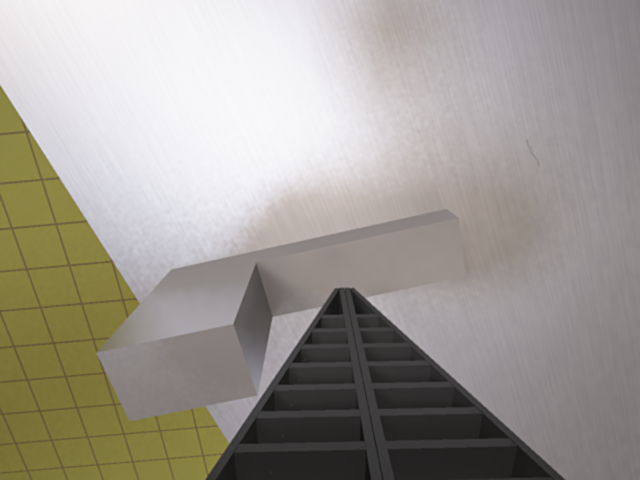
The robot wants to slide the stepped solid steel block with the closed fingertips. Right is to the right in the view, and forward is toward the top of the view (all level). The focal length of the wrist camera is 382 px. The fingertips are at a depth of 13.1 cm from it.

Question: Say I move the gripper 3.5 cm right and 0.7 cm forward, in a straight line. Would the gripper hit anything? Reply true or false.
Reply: false

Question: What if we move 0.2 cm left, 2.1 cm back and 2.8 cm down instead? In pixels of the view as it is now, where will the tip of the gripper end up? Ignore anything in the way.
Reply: [332, 314]

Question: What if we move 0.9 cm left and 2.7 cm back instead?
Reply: [318, 368]
